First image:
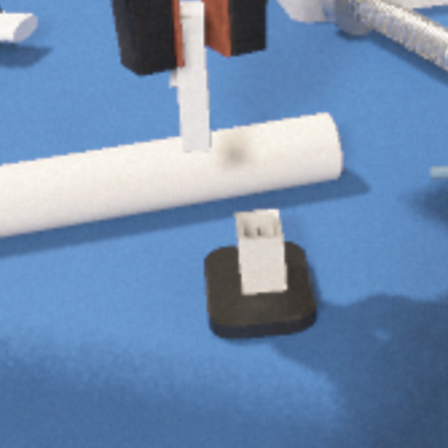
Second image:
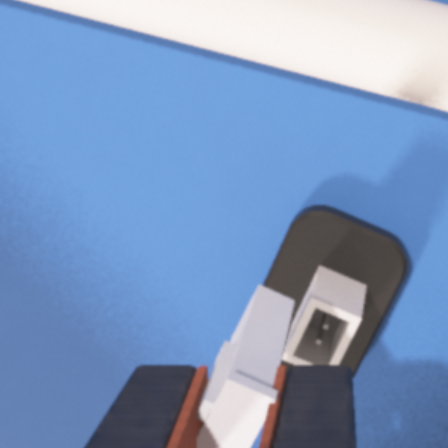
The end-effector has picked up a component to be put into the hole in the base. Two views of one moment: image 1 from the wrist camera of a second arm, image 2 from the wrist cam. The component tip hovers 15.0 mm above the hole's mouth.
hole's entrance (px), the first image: (258, 224)
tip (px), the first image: (197, 143)
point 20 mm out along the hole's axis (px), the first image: (251, 131)
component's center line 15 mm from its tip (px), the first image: (192, 71)
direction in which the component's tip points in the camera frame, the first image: [0.03, 0.89, 0.45]
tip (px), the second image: (263, 317)
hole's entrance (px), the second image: (321, 339)
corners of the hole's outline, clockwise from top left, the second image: (315, 307), (350, 322), (326, 370), (292, 355)
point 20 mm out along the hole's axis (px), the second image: (305, 409)
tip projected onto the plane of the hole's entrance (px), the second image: (279, 272)
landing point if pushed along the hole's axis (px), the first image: (204, 211)
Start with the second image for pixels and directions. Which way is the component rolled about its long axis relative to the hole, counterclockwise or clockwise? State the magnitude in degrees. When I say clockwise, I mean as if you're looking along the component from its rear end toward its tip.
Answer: 2° clockwise
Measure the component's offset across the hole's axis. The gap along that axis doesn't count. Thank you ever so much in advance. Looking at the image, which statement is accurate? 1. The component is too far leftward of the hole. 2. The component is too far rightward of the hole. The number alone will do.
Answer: 1
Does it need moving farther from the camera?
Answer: Yes.
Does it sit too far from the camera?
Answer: No.
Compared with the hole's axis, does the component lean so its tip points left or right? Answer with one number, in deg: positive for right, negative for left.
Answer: -2
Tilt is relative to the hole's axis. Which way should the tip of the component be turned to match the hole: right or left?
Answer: Right
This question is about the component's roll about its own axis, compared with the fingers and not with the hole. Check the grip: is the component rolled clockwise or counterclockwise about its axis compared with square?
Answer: clockwise
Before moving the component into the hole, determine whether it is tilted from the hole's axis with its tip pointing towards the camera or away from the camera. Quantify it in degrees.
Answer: 1° away
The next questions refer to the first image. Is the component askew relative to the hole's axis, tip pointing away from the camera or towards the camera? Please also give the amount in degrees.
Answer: 2° towards
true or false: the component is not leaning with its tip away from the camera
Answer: true
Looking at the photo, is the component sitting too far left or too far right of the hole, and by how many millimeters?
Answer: Too far left, 10.5 mm
